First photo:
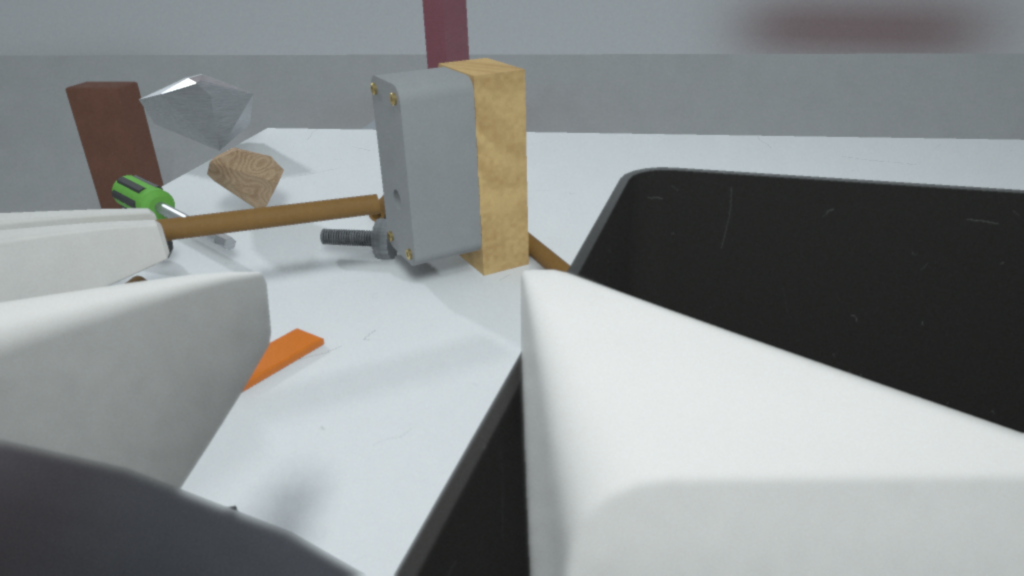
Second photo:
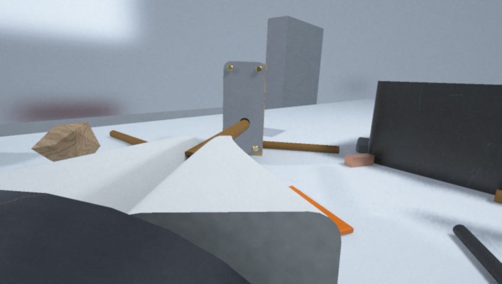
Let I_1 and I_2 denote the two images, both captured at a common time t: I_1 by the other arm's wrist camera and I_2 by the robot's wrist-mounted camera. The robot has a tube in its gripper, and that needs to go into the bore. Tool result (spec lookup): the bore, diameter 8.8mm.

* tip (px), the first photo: [377, 203]
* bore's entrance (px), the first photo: [397, 199]
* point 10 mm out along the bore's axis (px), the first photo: [374, 203]
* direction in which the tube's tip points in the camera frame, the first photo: [0.93, -0.16, 0.33]
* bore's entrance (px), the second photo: [244, 123]
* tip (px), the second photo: [244, 124]
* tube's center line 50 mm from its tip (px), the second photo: [228, 135]
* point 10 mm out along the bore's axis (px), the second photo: [243, 125]
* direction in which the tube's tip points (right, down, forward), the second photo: [0.17, -0.19, 0.97]
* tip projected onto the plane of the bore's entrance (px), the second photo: [245, 123]
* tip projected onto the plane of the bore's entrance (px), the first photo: [397, 199]
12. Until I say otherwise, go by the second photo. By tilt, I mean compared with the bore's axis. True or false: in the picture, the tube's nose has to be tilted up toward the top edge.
True
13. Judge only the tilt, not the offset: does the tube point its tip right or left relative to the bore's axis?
right
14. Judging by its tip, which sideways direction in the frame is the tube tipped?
Right
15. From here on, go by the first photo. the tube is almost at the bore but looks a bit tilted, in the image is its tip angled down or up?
its tip is angled down.
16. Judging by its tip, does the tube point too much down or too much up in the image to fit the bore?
down
